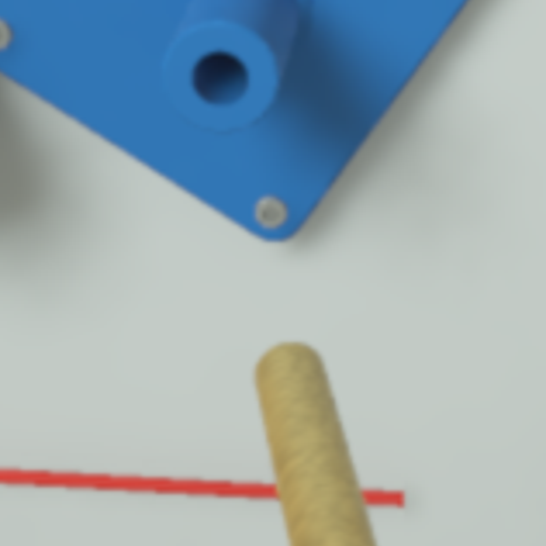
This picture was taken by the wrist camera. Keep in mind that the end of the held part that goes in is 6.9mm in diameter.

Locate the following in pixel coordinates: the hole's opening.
[220, 78]

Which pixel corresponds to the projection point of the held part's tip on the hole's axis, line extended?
[116, 351]

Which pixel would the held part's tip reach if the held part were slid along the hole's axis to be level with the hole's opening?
[343, 95]

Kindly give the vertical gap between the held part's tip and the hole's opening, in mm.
81.4

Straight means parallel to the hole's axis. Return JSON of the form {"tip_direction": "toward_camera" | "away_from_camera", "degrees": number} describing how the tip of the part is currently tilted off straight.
{"tip_direction": "away_from_camera", "degrees": 4}

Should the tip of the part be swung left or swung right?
It should be swung right.

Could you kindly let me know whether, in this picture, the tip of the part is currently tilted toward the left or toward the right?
The tip is tilted toward the left.

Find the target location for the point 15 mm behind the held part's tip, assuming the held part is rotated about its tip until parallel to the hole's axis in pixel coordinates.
[274, 452]

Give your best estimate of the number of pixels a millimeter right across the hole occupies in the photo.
7.5

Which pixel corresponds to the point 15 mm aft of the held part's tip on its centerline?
[308, 450]

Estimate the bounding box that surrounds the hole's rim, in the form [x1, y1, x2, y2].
[191, 50, 249, 106]

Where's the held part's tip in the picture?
[289, 374]

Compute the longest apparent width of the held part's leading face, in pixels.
73

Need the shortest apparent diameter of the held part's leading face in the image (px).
64
